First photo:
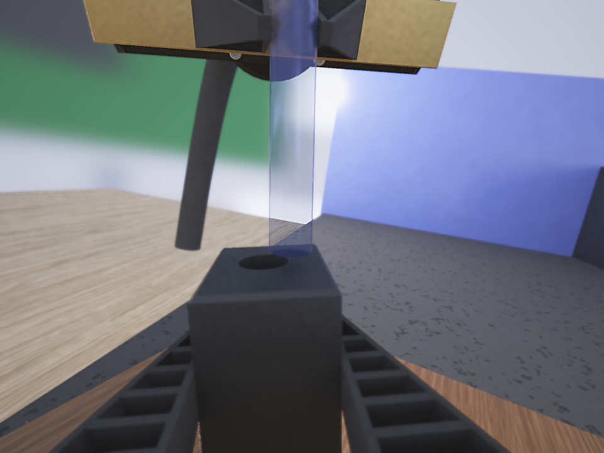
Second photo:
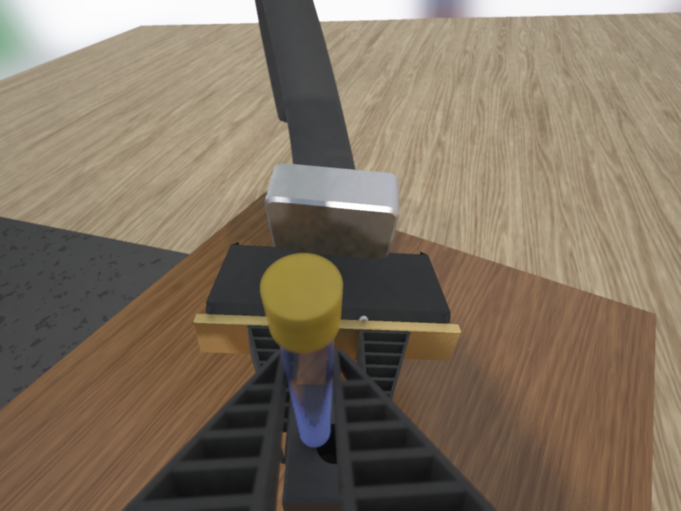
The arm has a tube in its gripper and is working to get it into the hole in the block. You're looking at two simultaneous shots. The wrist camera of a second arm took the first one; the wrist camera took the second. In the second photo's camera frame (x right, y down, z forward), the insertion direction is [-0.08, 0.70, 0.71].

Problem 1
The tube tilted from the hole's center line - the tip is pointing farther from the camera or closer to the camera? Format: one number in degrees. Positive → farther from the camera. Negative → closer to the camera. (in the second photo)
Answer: 4

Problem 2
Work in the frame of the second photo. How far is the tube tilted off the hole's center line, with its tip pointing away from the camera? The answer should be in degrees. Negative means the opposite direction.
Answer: 4

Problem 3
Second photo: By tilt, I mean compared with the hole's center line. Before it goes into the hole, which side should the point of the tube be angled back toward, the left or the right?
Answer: It should be angled back toward the left.

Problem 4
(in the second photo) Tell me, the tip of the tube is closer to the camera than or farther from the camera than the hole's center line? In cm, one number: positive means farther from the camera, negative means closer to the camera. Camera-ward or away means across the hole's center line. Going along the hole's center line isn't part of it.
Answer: 0.22

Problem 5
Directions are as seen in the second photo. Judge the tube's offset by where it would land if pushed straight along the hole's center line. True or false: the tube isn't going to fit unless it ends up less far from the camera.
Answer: True
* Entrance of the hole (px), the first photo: [263, 261]
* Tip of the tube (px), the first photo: [290, 252]
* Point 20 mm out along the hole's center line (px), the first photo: [259, 184]
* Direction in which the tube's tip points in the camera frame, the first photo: [-0.02, 0.99, 0.13]
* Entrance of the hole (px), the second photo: [334, 443]
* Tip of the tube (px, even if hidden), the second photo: [314, 430]
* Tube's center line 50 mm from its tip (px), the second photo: [309, 374]
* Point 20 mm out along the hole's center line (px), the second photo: [338, 423]
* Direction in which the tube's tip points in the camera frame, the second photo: [-0.03, 0.65, 0.76]
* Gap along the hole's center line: 0.29 cm
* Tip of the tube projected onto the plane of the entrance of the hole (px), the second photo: [314, 433]
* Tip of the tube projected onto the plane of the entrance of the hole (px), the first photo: [290, 264]
